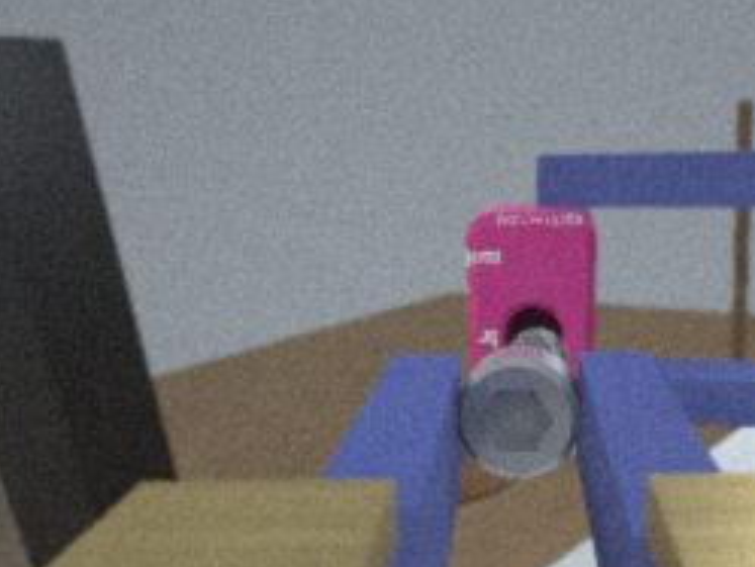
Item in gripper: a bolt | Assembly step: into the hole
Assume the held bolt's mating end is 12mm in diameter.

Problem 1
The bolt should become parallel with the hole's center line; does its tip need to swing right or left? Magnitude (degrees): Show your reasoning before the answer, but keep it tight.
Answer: Tip at (537, 356)
30 mm back along its center line: (524, 395)
If it were straight, that would be at (529, 402)
The difference has a component of 4.7 px left
At about 6.14 px/mm, that's 4.7 / 6.14 = 0.8 mm
Its tail end leans asin(0.8 / 30) = 2° that way, so its tip points right
So: left, 2 degrees
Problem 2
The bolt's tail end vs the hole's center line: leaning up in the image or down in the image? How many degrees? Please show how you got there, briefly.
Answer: Tip at (537, 356)
30 mm back along its center line: (524, 395)
If it were straight, that would be at (529, 402)
The difference has a component of 6.9 px up in the image
At about 5.88 px/mm, that's 6.9 / 5.88 = 1.2 mm
Its tail end leans asin(1.2 / 30) = 2° that way, so its tip points down in the image
So: up, 2 degrees
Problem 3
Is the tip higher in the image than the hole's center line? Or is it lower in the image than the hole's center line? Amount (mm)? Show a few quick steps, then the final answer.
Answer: Tip at (537, 356), hole at (533, 337)
Gap along the axis ≈ 10.6 mm
Pushed straight in, it lands at (539, 344)
Its miss has a component of 6.3 px down in the image
Scale that way ≈ 4.67 px/mm
Offset = 6.3 / 4.67 = 1.3 mm
So: lower, 1.3 mm
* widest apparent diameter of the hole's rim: 59 px
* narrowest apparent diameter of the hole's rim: 58 px
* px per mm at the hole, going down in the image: 4.7
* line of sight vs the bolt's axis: 13 degrees
